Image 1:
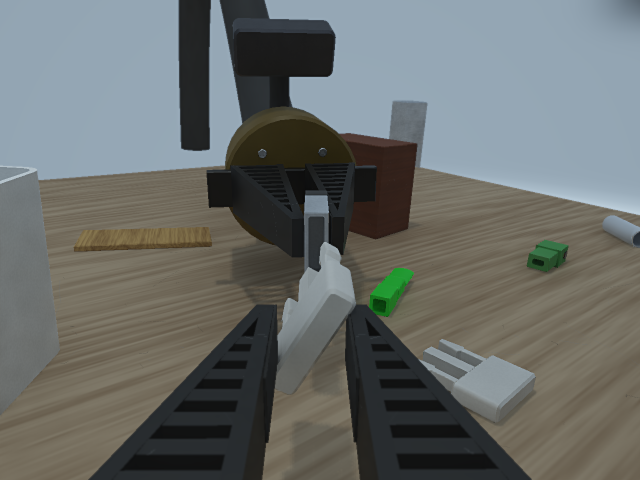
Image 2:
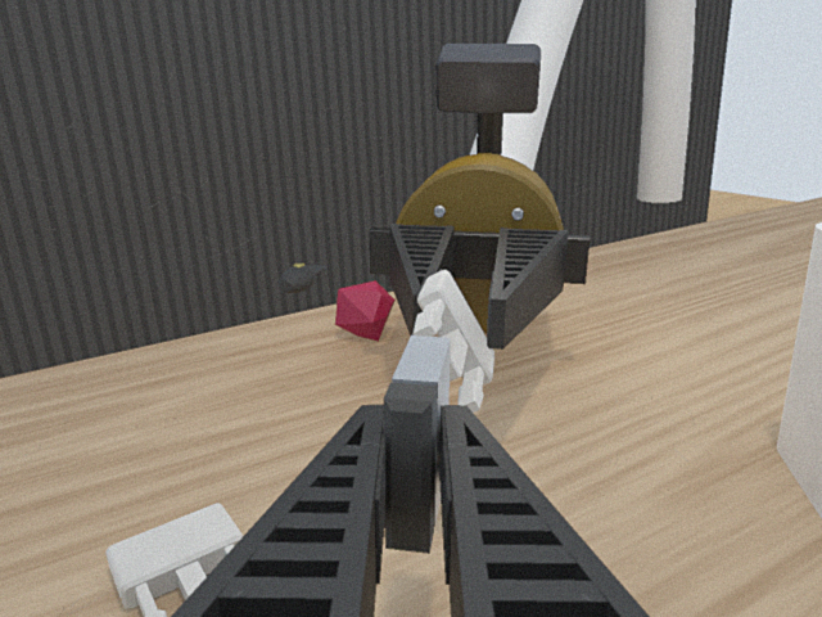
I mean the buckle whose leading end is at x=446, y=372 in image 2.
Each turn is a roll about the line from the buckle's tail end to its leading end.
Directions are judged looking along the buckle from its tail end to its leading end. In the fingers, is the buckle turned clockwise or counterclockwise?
Clockwise
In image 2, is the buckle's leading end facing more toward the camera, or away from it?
Toward
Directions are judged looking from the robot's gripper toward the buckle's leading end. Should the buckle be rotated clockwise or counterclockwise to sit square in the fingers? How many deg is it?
Counterclockwise, 30 deg
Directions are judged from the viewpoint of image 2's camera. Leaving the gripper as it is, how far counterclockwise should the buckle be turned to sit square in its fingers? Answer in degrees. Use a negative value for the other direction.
-30
